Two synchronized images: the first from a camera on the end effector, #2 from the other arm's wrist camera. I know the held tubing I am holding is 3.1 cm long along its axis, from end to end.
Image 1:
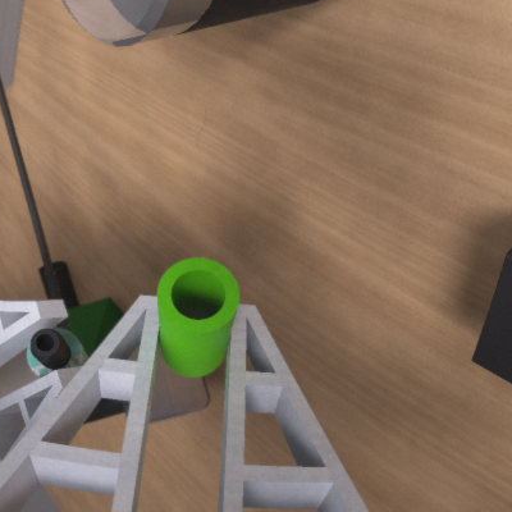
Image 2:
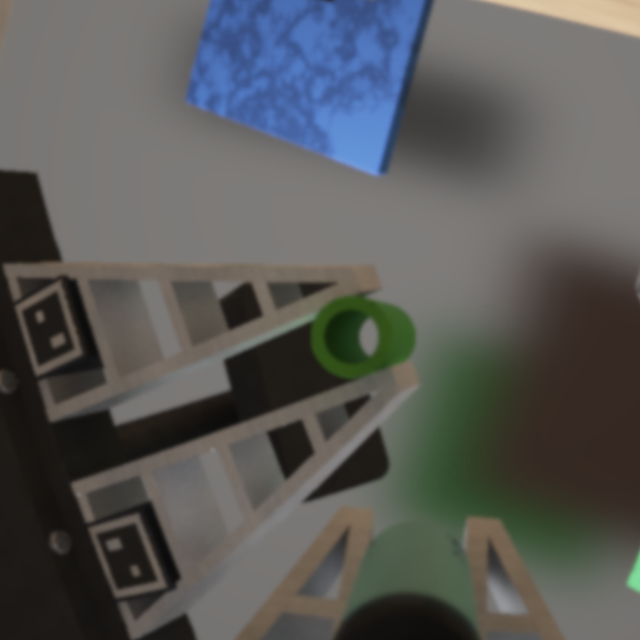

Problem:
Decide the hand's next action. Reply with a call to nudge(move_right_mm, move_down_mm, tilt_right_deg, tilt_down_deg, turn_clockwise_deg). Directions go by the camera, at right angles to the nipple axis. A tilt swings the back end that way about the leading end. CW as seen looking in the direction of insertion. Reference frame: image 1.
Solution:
nudge(-31.8, -1.6, 2, 5, 0)

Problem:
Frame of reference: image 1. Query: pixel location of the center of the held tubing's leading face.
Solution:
(193, 347)

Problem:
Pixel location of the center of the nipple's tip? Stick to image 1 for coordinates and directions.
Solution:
(45, 342)

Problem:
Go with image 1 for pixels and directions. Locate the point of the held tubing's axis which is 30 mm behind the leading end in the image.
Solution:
(198, 296)

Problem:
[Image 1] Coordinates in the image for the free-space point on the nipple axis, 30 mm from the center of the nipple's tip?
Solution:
(19, 310)

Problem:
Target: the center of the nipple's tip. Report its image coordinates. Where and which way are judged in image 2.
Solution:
(417, 546)

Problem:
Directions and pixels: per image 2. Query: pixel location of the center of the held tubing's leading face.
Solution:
(350, 336)

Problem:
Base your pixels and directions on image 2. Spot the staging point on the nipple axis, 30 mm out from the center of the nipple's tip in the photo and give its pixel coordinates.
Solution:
(421, 506)

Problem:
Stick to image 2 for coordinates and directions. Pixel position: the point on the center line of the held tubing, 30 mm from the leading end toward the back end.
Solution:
(381, 336)

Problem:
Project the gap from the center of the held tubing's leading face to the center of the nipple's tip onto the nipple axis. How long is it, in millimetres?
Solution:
12.5 mm

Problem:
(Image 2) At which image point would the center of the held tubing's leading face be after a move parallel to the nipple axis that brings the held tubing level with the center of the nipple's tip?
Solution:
(342, 337)

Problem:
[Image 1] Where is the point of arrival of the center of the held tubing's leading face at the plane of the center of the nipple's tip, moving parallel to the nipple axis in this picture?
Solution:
(190, 357)
